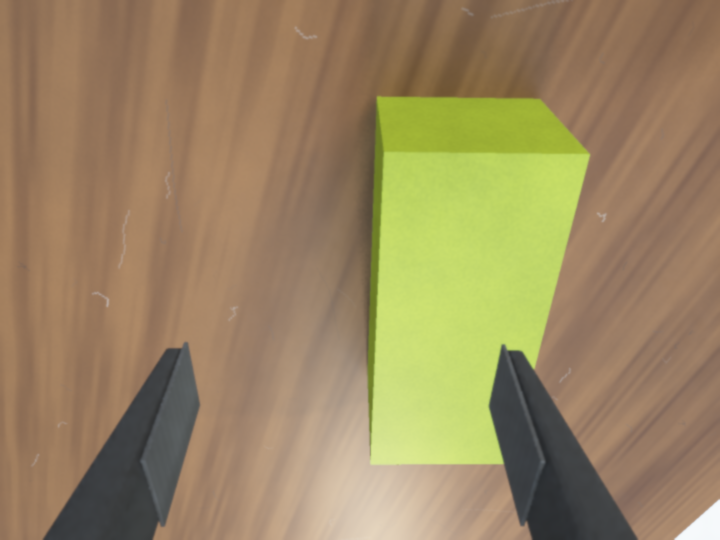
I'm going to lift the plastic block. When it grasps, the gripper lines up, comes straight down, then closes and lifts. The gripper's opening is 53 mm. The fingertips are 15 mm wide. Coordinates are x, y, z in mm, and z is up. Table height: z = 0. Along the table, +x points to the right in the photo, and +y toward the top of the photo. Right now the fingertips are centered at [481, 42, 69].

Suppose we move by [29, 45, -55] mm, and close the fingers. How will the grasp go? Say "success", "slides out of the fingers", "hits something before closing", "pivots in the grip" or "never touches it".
never touches it
